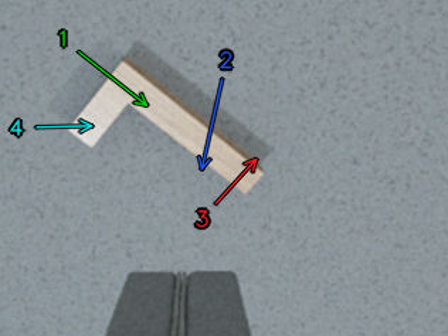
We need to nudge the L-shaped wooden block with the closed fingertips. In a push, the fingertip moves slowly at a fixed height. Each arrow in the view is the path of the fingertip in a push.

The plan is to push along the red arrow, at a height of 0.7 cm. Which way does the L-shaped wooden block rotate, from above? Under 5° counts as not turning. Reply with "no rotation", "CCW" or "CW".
CCW
